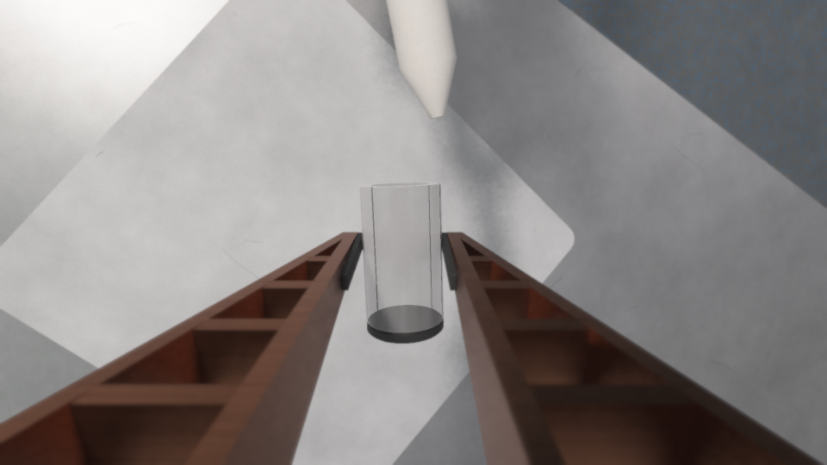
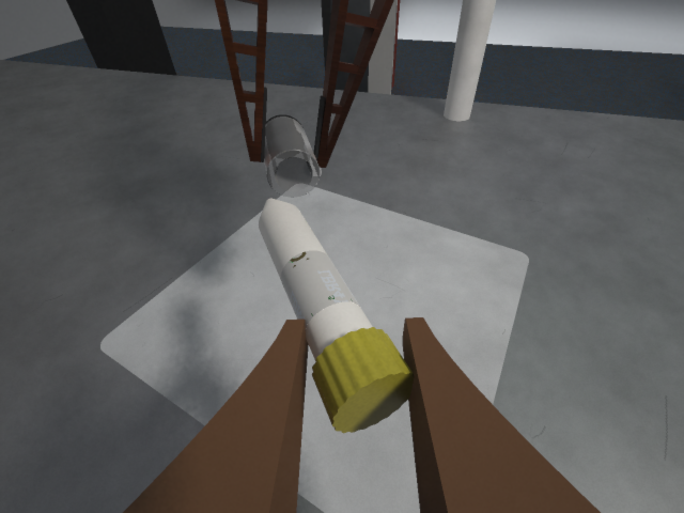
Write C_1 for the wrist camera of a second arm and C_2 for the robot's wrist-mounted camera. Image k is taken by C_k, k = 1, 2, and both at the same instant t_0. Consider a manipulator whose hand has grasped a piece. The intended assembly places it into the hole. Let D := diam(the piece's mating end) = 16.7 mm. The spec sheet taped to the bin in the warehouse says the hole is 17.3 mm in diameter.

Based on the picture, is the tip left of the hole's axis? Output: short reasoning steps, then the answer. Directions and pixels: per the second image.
Tip at (270, 202), hole at (293, 174)
Gap along the axis ≈ 19.4 mm
Pushed straight in, it lands at (267, 180)
Its miss has a component of 27.4 px left
Scale that way ≈ 2.24 px/mm
Offset = 27.4 / 2.24 = 12.2 mm
Final answer: Yes

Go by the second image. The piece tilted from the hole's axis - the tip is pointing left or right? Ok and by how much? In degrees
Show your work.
Tip at (270, 202)
50 mm back along its center line: (312, 282)
If it were straight, that would be at (284, 291)
The difference has a component of 29.2 px right
At about 3.35 px/mm, that's 29.2 / 3.35 = 8.7 mm
Its tail end leans asin(8.7 / 50) = 10° that way, so its tip points left
Final answer: 10 degrees left
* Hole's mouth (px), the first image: (400, 184)
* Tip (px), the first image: (437, 117)
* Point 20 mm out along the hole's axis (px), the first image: (397, 115)
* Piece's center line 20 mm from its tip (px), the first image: (424, 46)
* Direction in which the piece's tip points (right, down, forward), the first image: [0.20, 0.96, 0.22]
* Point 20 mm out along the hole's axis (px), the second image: (300, 197)
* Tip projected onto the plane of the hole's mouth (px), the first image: (439, 182)

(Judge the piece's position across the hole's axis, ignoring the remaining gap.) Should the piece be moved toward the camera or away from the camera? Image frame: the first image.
toward the camera

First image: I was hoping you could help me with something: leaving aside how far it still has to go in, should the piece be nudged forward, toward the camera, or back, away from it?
forward

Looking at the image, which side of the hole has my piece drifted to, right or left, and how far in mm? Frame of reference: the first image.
Right, 11.7 mm

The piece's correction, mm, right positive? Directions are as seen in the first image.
-11.7 mm
